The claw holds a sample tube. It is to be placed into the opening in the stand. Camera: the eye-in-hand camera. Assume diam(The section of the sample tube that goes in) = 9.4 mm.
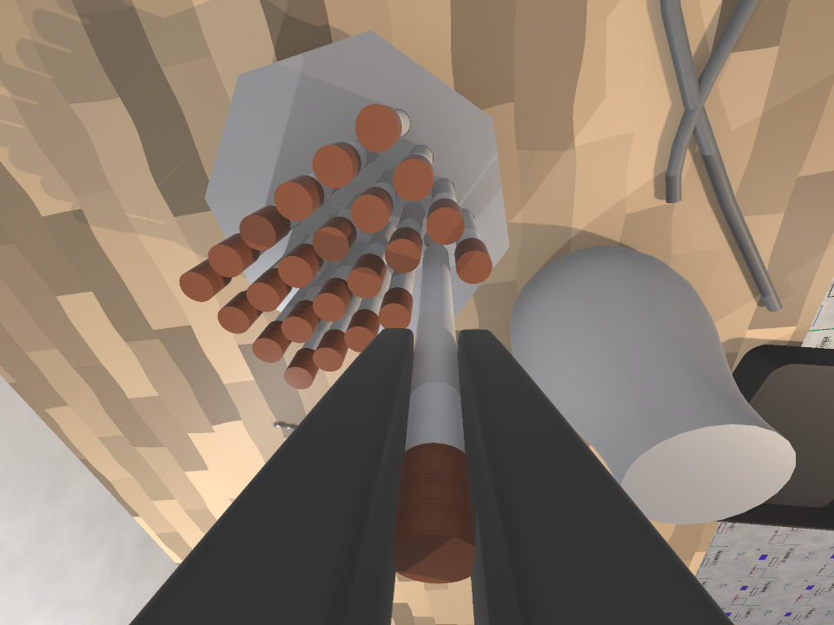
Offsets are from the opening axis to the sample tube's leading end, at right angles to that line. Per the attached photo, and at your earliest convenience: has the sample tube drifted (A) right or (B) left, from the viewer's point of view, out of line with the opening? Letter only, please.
A
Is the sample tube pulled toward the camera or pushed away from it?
pulled
